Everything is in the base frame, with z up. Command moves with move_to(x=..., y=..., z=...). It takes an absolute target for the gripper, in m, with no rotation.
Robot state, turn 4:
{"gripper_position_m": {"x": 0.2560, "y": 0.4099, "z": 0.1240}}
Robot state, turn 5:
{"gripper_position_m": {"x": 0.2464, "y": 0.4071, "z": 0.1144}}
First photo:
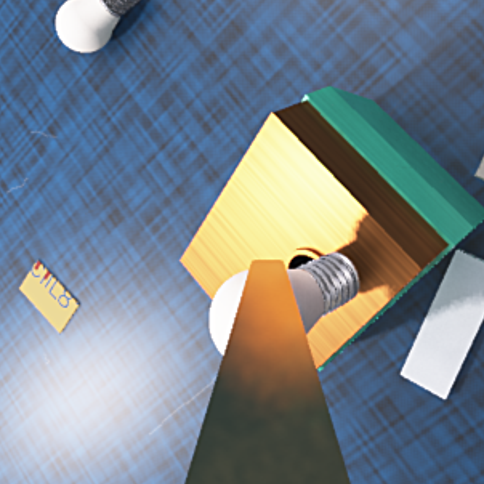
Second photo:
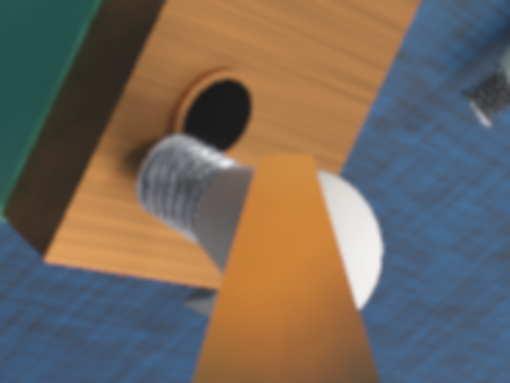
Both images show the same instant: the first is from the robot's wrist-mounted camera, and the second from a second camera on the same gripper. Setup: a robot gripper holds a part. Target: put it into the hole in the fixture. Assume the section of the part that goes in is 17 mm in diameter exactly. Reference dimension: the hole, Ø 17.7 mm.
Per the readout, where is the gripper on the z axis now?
0.1144
